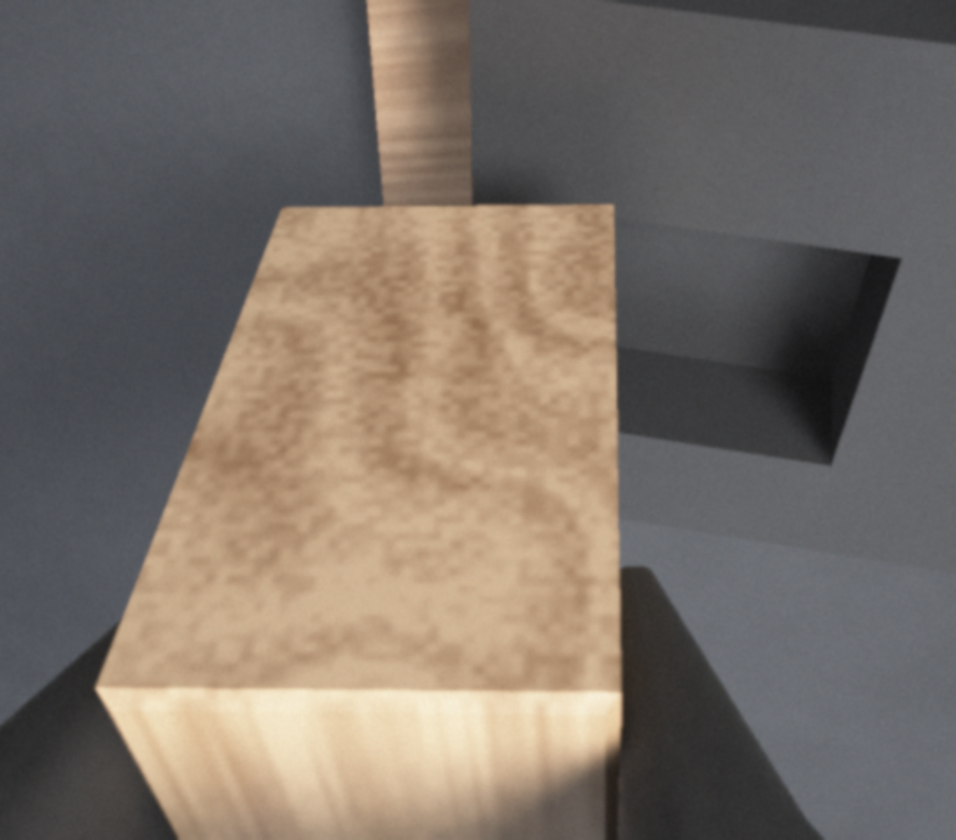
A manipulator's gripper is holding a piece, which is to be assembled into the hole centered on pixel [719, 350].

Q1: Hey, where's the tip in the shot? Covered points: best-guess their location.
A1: (462, 331)

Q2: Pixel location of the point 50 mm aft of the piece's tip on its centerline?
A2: (401, 743)

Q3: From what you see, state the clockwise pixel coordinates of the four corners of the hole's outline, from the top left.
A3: (588, 213), (902, 258), (831, 466), (571, 425)

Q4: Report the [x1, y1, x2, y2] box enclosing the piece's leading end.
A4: [295, 208, 603, 434]

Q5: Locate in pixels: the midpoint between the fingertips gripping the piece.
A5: (419, 588)

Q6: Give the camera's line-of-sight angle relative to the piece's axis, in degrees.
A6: 38.8°

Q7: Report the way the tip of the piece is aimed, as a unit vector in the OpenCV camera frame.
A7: [0.03, -0.68, 0.73]

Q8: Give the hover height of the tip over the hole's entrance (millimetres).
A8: 14.4 mm

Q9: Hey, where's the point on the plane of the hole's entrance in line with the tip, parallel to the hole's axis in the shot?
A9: (490, 250)

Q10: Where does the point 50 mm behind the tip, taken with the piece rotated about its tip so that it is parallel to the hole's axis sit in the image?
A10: (315, 754)

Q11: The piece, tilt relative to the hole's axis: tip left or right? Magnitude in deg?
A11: left, 7.6°

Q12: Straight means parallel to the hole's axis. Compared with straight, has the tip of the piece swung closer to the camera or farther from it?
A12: farther

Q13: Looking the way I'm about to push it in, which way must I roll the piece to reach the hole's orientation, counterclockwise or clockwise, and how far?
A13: Clockwise, 4.6°.

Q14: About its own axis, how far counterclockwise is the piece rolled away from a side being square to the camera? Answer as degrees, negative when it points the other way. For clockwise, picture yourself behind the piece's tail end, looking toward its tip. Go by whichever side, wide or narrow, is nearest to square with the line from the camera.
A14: 11.5

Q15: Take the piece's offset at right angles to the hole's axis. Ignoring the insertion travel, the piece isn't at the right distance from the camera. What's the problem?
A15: It's too close to the camera.

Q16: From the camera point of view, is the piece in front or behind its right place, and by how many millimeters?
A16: In front, 7.7 mm
